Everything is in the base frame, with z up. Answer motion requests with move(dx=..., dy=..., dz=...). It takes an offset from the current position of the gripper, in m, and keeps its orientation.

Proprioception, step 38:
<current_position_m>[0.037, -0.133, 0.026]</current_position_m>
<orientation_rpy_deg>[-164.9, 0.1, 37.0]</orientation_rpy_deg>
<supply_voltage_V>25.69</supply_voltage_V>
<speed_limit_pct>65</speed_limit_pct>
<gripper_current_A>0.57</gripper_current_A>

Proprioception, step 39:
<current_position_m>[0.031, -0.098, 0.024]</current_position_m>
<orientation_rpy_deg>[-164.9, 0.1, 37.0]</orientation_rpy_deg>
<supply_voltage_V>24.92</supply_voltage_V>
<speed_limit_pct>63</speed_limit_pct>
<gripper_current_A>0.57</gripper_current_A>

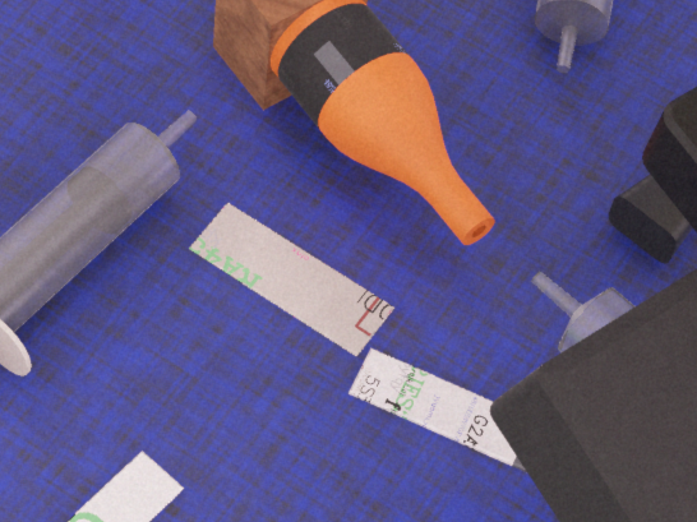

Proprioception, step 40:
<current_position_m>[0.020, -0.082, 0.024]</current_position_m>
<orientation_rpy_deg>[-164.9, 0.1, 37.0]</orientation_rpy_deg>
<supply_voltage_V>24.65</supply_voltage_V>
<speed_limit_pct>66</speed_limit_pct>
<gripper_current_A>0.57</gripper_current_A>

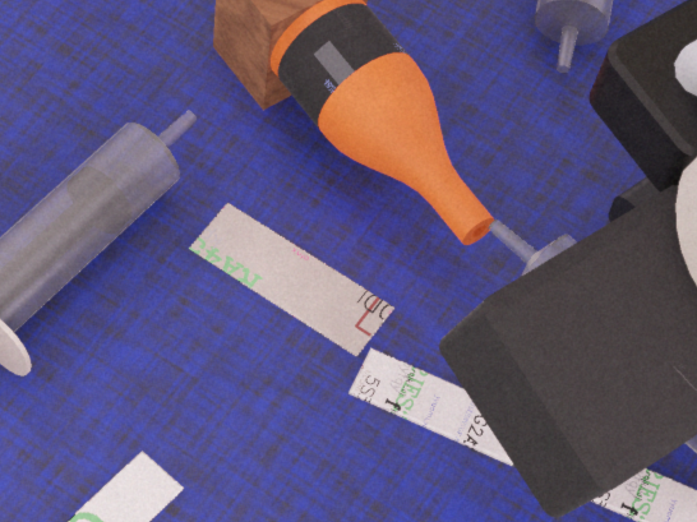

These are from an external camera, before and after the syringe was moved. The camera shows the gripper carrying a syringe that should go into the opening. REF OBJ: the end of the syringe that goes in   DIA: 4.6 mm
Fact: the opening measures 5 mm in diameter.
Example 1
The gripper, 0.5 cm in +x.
move(dx=0.005, dy=0.000, dz=0.000)
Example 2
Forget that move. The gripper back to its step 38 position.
move(dx=0.017, dy=-0.051, dz=0.002)
